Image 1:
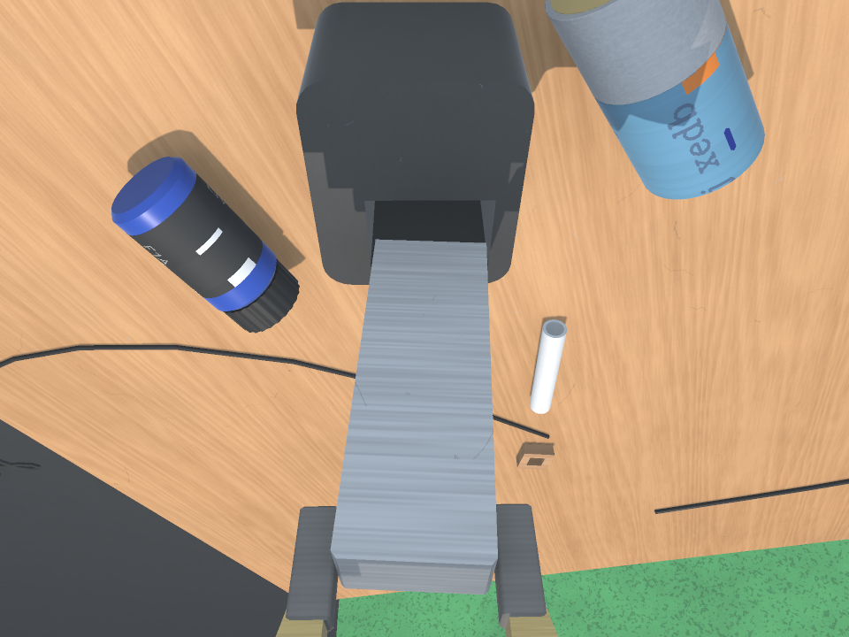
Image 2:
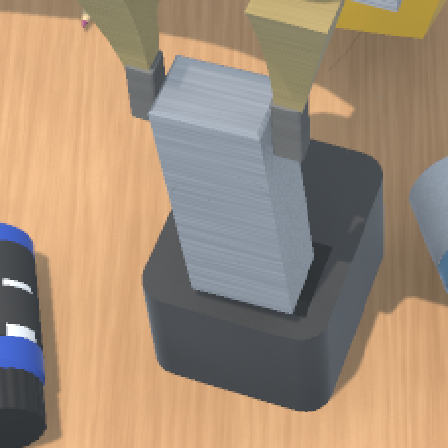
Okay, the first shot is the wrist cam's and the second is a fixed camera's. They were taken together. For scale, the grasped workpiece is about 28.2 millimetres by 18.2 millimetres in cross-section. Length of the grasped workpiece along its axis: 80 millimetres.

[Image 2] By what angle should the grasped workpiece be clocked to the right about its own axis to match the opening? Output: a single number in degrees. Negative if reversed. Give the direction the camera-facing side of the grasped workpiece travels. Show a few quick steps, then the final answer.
Across its tip, its midline runs from (207, 262) to (300, 286)
Matched to the opening, that would run from (207, 262) to (300, 286)
So it's rolled about 0°
Answer: 0

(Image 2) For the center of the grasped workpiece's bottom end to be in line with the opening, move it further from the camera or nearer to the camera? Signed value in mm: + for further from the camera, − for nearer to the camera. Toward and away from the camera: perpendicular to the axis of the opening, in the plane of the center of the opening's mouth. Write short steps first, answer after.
Image 2: tip at (253, 274), opening at (261, 265)
Image 1: tip at (430, 264), opening at (429, 235)
Let g be the gap along the axis, d the offset away from image 2's camera, and s the offset to the right in image 2
s ≈ -2.3 mm
In image 2 it looks -2.1 mm out along the axis: 0.52 g + 0.86 d = -2.1
In image 1 it looks 7.7 mm out along the axis: 0.66 g - 0.69 d - 0.29 s = 7.7
Solving: g = 5.0 mm, d = -5.4 mm
Answer: 5.4

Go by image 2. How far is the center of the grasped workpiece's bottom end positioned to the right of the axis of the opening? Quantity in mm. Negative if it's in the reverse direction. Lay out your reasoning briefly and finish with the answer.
Tip at (253, 274), opening at (261, 265)
Gap along the axis ≈ 5.0 mm
Pushed straight in, it lands at (254, 283)
Its miss has a component of 8.7 px to the left
Scale that way ≈ 3.74 px/mm
Offset = 8.7 / 3.74 = 2.3 mm
Answer: -2.3

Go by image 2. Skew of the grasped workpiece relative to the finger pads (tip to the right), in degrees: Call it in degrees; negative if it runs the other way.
3

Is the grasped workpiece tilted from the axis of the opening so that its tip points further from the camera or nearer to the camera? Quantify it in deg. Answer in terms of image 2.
nearer, 1°
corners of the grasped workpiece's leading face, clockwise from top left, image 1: (379, 239), (482, 243), (477, 287), (383, 284)
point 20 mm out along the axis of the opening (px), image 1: (431, 290)
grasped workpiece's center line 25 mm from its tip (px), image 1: (426, 337)
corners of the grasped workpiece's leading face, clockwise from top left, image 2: (218, 237), (310, 260), (289, 311), (196, 288)
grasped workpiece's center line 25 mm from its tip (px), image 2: (243, 222)
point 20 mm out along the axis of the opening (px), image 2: (257, 225)
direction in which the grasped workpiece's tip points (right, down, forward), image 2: [0.08, 0.62, 0.78]
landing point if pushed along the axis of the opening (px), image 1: (430, 251)
